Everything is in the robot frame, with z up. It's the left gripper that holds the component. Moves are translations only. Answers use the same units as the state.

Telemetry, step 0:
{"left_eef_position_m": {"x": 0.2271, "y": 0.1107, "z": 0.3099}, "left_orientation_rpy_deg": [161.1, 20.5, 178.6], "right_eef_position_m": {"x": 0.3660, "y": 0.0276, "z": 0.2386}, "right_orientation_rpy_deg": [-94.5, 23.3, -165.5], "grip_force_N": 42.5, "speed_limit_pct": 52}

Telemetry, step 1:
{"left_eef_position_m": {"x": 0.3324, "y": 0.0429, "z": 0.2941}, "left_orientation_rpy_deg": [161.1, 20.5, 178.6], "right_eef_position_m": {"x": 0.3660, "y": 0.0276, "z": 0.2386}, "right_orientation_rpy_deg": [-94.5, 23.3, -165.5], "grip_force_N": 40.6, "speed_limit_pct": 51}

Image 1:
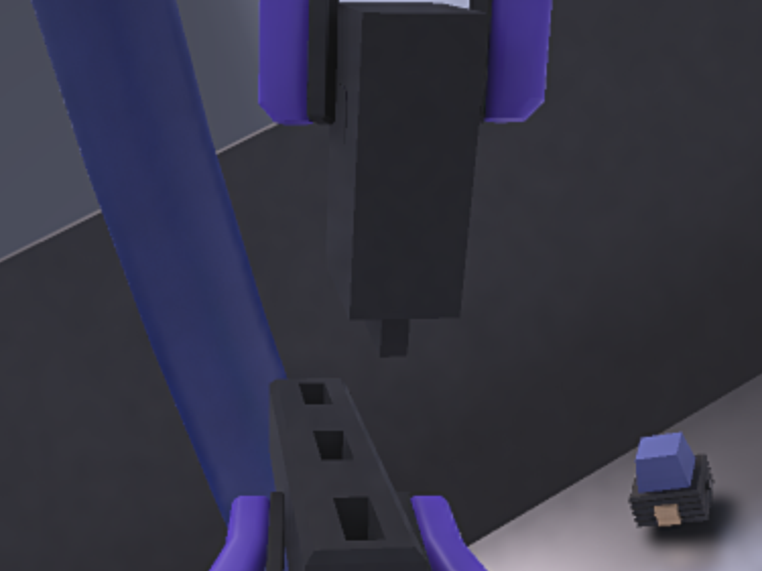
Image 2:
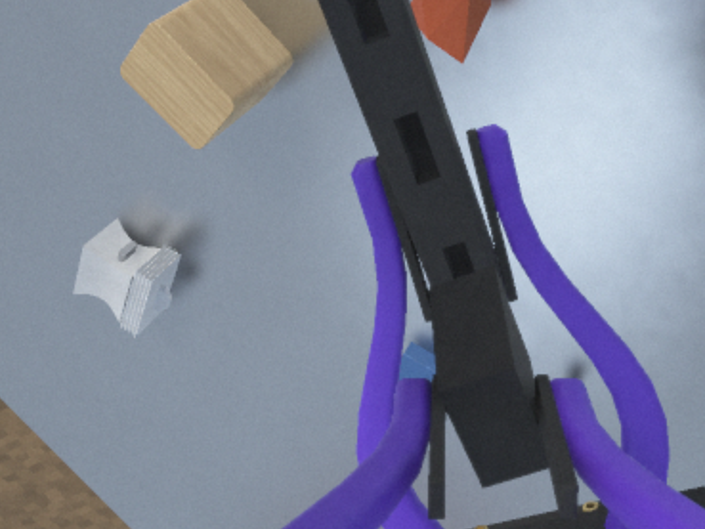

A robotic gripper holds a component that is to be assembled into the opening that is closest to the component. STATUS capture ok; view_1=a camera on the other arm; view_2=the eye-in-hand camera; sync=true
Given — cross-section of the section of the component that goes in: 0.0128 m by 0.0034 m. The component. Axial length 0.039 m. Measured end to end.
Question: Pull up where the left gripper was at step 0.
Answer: {"x": 0.2271, "y": 0.1107, "z": 0.3099}

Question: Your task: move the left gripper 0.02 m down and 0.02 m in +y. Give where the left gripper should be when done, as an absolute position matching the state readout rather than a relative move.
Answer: {"x": 0.3324, "y": 0.0629, "z": 0.2741}
